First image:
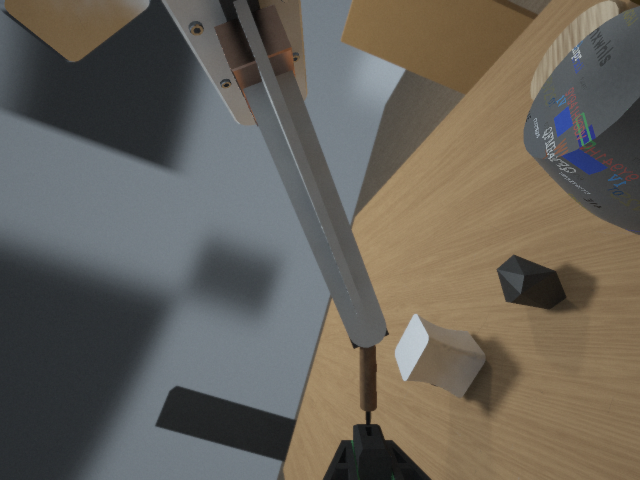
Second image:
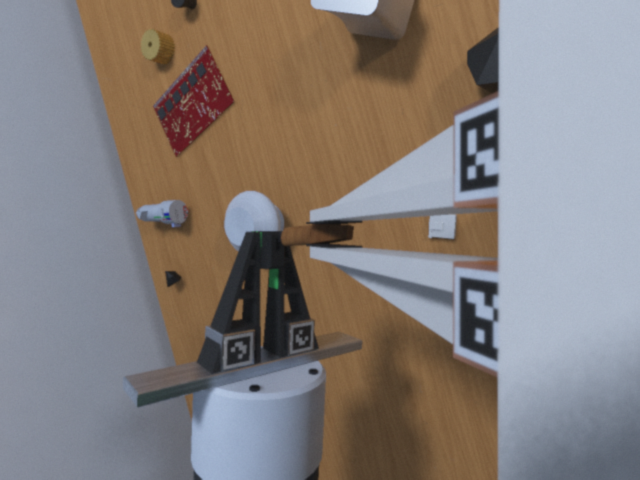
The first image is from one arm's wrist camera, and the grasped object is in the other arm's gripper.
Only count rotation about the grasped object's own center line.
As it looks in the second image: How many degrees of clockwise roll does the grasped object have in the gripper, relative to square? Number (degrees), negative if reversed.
13
